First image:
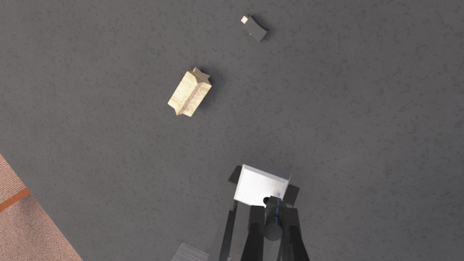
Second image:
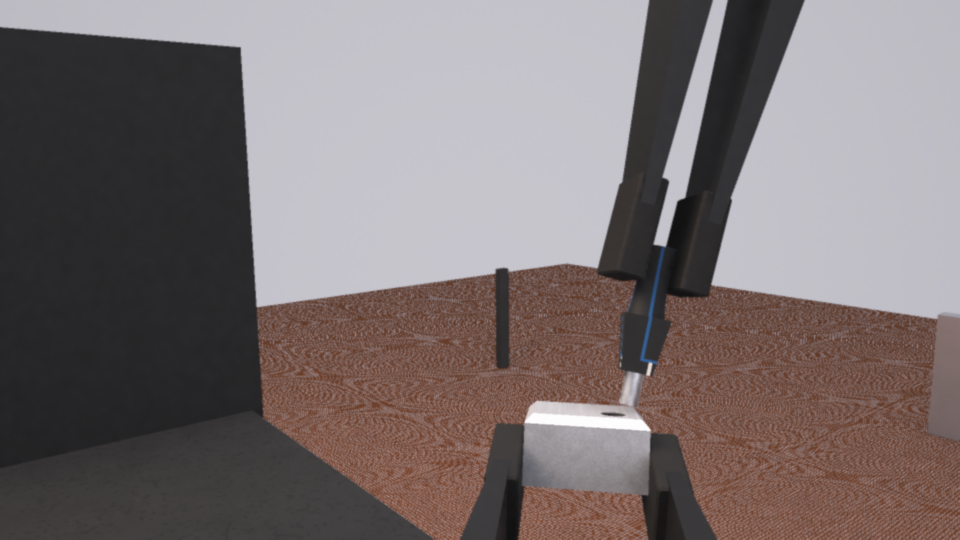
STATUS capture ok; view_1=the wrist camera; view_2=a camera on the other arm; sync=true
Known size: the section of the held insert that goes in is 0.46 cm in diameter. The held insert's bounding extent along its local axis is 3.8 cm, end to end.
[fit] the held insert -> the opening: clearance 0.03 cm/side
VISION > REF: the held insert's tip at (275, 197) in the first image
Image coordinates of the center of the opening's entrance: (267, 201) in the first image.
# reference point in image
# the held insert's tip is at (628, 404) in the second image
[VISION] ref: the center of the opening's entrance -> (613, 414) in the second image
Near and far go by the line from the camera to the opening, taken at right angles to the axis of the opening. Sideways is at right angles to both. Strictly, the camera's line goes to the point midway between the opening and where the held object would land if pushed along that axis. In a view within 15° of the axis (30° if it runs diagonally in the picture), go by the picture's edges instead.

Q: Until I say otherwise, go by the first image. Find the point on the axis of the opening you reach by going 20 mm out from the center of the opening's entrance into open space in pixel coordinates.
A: (259, 217)
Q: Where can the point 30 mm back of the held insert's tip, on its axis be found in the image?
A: (273, 223)
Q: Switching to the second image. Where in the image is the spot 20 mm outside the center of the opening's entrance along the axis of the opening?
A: (616, 328)
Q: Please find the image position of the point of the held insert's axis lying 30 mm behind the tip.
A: (652, 282)
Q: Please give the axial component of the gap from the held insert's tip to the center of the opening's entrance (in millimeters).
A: 1.7 mm
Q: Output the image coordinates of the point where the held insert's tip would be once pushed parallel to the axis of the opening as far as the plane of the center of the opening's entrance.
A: (628, 412)
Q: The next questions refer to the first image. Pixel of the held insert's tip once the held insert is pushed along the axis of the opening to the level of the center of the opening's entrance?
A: (276, 196)
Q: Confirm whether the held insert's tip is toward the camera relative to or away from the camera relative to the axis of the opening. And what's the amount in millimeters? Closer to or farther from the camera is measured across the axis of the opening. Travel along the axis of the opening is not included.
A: toward, 5.4 mm
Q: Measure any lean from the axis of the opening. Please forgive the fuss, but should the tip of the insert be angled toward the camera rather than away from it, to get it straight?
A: Yes
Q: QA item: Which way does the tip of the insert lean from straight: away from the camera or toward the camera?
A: The tip leans 5° away from the camera.
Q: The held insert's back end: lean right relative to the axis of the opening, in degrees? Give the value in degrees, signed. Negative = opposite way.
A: 8
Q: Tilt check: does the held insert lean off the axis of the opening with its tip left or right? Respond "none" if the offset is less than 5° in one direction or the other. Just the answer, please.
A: left
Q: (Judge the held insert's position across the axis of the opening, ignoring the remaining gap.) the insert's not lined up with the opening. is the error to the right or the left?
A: to the right
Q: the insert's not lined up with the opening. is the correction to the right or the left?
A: to the left
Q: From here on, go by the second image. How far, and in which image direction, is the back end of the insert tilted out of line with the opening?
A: 9° to the right
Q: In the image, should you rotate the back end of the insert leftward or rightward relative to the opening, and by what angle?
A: Leftward, 9°
